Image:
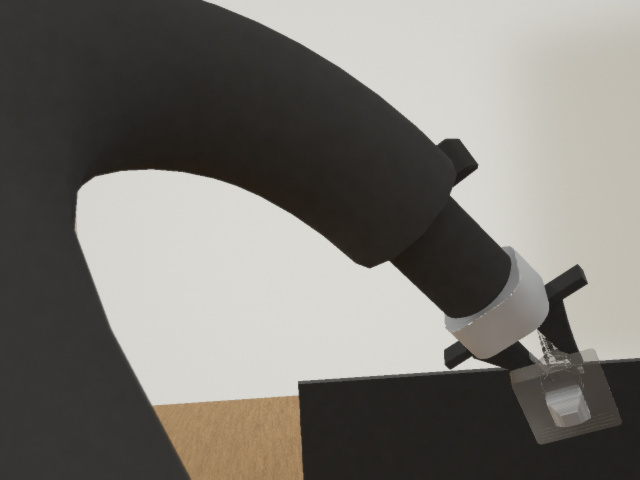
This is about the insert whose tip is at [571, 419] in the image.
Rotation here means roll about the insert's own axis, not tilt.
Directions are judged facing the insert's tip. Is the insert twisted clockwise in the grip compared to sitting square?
Yes
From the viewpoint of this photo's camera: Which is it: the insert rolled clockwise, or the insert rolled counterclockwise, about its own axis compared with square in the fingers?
Clockwise
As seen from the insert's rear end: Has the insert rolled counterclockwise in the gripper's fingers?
Yes
